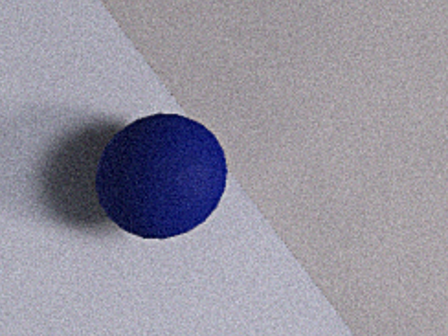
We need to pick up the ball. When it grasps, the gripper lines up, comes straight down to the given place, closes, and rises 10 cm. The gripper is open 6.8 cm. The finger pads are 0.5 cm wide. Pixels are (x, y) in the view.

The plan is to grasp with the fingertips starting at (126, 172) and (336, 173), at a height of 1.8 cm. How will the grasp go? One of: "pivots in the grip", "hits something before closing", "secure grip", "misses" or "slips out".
hits something before closing
